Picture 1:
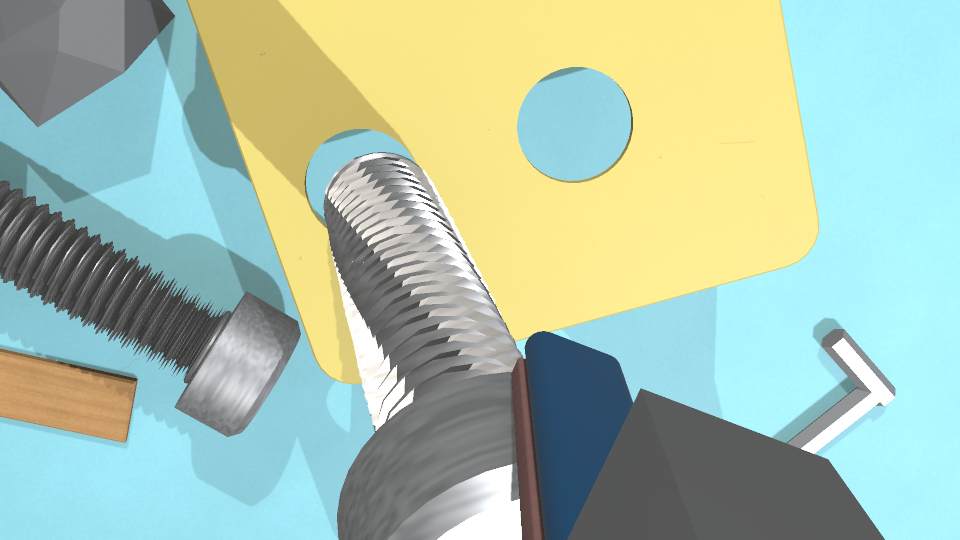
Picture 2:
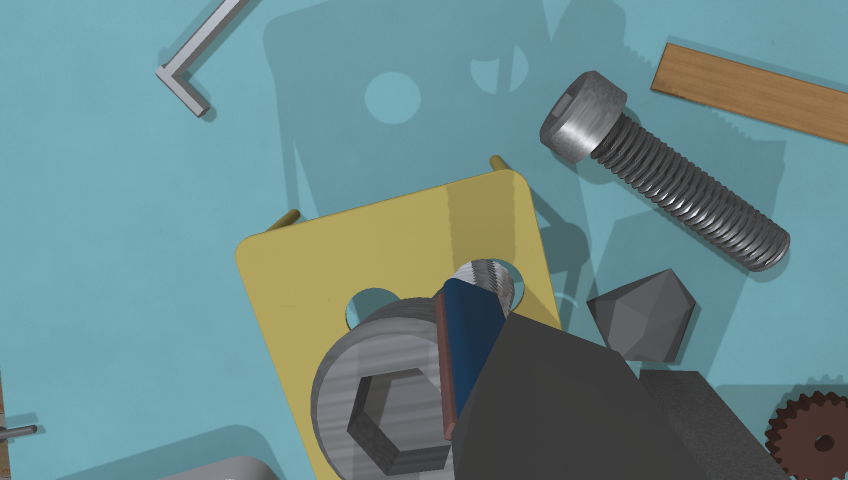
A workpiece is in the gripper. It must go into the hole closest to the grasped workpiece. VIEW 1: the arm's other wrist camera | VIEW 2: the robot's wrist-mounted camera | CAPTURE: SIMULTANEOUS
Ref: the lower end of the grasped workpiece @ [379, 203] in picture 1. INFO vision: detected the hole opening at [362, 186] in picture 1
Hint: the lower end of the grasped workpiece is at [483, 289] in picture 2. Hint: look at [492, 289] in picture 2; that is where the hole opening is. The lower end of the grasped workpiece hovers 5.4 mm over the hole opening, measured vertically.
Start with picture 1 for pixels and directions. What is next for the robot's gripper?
Tilt the workpiece's rear end 11° to the left and 8° toward the top of the picture, pivoting on its tip. Move the workpiece 3 mm to the left and 2 mm toward the top of the picture. Then guide it straight in.
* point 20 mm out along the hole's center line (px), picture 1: [353, 214]
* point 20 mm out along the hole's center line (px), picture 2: [497, 313]
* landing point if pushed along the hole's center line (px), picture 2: [482, 283]
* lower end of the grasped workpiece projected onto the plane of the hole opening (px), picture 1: [381, 196]
